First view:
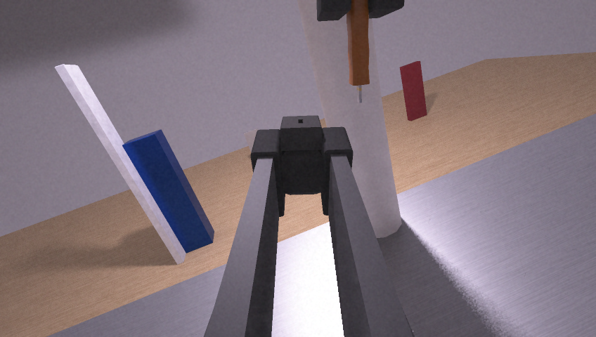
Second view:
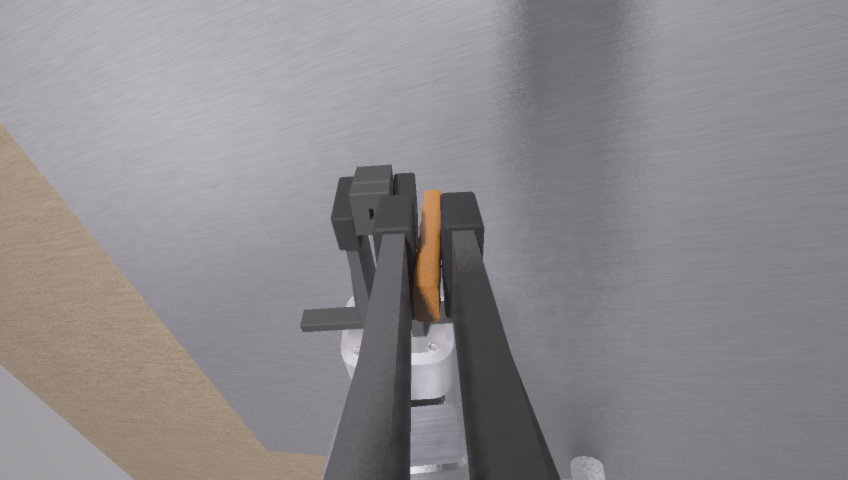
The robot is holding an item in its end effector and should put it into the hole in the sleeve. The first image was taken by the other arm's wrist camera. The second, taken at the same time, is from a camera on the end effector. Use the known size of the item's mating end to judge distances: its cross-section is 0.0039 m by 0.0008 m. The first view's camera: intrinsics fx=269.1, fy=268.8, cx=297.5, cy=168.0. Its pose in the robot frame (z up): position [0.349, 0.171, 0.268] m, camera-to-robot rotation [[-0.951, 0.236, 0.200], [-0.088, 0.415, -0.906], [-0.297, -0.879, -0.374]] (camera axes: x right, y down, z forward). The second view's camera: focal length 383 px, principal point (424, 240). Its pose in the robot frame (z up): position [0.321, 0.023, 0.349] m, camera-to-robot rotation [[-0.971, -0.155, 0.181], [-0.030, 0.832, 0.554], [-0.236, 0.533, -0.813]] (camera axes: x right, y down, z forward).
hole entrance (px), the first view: (300, 121)
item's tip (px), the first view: (359, 102)
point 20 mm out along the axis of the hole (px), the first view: (298, 54)
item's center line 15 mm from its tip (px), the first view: (358, 54)
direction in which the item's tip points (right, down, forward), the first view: [0.12, 0.92, 0.38]
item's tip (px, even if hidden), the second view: (434, 197)
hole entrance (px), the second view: (371, 215)
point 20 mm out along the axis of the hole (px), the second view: (365, 250)
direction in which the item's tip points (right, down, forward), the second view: [0.05, -0.53, 0.85]
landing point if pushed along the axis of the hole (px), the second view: (433, 191)
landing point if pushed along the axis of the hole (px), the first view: (358, 114)

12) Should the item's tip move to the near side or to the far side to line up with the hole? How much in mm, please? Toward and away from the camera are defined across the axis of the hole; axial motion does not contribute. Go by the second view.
far side, 9.7 mm

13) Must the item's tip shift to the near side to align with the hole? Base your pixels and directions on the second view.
no

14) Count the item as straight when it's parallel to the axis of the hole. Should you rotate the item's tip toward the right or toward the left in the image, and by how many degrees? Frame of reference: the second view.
Toward the left, 5°

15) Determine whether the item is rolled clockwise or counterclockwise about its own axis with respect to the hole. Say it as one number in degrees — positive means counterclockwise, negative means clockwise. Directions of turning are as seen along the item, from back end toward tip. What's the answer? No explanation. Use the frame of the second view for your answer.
-1

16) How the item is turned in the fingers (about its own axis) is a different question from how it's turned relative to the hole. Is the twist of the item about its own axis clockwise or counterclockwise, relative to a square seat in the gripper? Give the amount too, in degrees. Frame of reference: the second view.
0 degrees

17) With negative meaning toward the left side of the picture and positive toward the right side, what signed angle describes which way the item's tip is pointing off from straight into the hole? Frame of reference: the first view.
+5°
